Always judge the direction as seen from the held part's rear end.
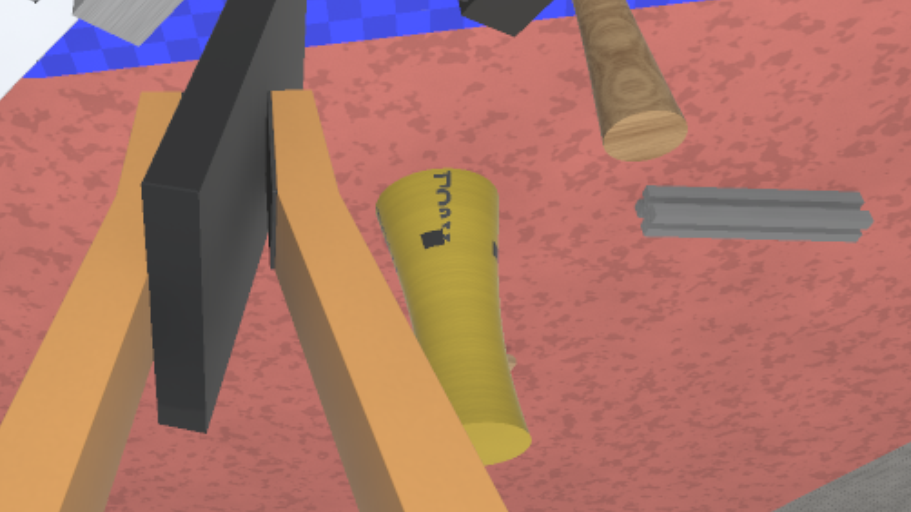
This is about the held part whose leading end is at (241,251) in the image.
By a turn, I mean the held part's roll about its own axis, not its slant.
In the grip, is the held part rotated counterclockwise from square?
no
